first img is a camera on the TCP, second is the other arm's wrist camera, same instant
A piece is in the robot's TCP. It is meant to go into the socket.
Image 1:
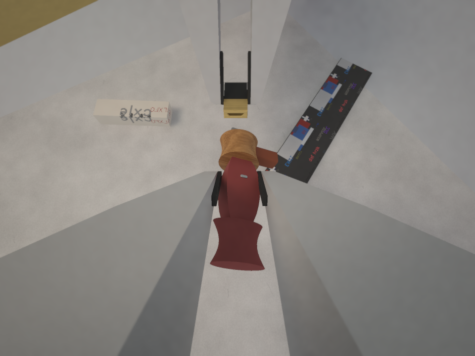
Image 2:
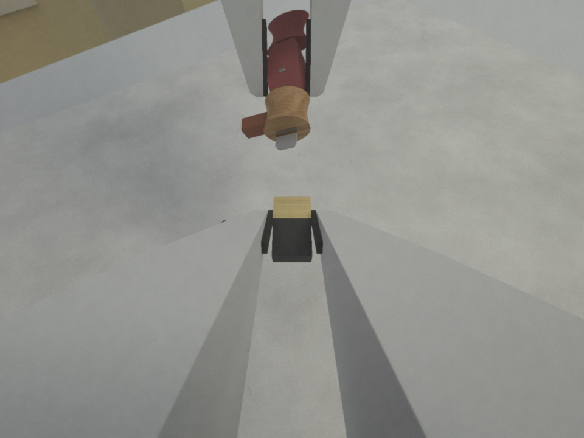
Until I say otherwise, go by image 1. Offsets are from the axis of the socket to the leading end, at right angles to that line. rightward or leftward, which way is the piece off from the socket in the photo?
rightward
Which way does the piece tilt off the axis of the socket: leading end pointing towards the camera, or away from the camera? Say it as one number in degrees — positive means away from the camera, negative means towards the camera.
7
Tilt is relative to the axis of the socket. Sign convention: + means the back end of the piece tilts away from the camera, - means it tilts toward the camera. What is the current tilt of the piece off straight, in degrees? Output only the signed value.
-7
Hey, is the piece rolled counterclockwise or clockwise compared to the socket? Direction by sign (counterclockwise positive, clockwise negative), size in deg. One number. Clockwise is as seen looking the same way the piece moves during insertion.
-22
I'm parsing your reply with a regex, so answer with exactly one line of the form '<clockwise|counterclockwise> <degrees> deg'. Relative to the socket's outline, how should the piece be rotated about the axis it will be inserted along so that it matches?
counterclockwise 22 deg
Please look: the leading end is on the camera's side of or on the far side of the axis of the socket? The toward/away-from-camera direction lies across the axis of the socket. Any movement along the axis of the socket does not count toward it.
Camera's side
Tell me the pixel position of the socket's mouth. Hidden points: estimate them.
(235, 114)
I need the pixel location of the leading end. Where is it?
(239, 130)
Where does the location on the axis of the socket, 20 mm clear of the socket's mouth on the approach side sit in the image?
(235, 142)
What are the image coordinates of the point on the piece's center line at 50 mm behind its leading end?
(238, 217)
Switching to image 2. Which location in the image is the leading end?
(286, 147)
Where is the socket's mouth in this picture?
(292, 200)
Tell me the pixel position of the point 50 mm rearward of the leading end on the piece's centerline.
(287, 52)
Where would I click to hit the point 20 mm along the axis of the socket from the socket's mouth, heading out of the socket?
(292, 159)
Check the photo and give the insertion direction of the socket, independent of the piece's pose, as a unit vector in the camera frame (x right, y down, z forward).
[0.00, 0.89, -0.45]
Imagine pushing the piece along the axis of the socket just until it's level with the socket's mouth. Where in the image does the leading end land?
(286, 188)
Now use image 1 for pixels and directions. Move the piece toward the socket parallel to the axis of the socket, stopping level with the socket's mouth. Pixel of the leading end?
(239, 103)
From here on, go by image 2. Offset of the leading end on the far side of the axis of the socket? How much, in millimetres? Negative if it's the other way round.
-8.6
